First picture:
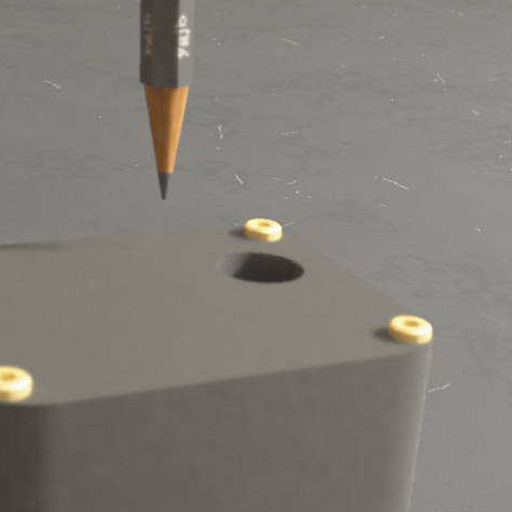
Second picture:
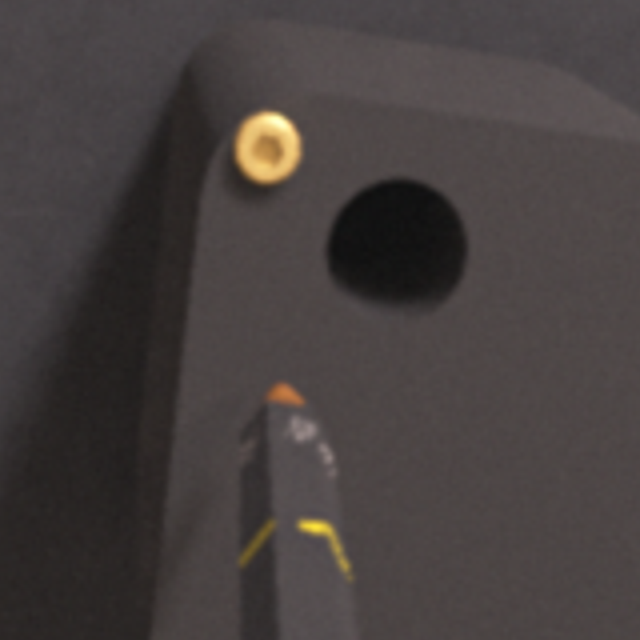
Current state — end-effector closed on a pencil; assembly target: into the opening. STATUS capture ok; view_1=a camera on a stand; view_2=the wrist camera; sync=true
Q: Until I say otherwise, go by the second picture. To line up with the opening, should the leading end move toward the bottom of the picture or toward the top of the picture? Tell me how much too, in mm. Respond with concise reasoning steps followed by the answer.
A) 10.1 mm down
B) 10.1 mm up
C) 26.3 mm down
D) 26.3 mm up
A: Leading end at (280, 384), opening at (397, 252)
Gap along the axis ≈ 8.6 mm
Pushed straight in, it lands at (272, 360)
Its miss has a component of 103.9 px toward the bottom of the picture
Scale that way ≈ 10.26 px/mm
Offset = 103.9 / 10.26 = 10.1 mm
Answer: B
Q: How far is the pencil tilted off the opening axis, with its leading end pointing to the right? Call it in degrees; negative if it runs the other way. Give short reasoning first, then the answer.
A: Leading end at (280, 384)
50 mm back along its center line: (295, 578)
If it were straight, that would be at (340, 576)
The difference has a component of 44.9 px to the left
At about 13.91 px/mm, that's 44.9 / 13.91 = 3.2 mm
Its back end leans asin(3.2 / 50) = 4° that way, so its leading end points to the right
Answer: 4
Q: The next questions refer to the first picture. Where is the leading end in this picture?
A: (164, 199)
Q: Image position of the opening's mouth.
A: (260, 267)
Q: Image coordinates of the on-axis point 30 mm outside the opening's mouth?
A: (276, 75)
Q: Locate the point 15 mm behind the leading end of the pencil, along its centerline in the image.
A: (165, 101)
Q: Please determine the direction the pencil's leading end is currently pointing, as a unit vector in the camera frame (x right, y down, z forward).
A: [-0.06, 0.92, 0.38]
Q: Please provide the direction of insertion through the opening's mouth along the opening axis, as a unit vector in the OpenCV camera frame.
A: [-0.10, 0.90, 0.43]
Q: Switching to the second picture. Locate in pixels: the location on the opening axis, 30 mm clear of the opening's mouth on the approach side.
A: (448, 329)
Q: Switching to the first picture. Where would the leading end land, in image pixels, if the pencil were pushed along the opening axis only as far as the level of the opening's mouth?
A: (161, 251)
